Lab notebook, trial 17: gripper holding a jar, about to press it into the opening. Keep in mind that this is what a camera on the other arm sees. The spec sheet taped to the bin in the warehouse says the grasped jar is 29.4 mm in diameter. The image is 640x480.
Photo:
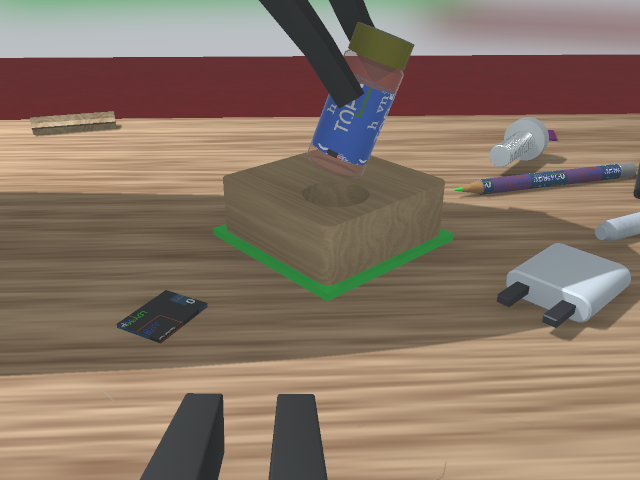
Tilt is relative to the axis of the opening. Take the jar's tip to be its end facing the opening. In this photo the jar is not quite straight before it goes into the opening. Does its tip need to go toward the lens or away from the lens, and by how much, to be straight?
Away from the lens, 4°
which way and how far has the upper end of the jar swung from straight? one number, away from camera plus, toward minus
+4°
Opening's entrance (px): (335, 193)
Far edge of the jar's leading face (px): (332, 160)
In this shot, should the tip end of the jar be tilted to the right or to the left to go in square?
It should be tilted to the right.
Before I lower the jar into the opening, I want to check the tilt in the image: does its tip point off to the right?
No
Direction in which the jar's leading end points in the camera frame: [-0.35, 0.86, 0.37]
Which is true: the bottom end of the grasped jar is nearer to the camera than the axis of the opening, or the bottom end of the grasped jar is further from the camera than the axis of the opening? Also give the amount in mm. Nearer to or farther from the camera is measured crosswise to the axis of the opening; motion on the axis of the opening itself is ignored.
Further, 0.8 mm
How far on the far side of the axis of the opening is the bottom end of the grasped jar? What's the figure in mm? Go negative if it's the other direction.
0.8
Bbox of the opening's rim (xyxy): [302, 181, 369, 207]
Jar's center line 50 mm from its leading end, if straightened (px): (334, 63)
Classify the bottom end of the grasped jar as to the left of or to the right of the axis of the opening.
Left
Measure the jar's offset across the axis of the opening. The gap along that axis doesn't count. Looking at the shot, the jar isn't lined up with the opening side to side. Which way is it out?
Left
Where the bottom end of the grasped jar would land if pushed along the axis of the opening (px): (333, 193)
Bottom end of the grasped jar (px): (333, 166)
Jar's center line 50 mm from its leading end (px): (372, 69)
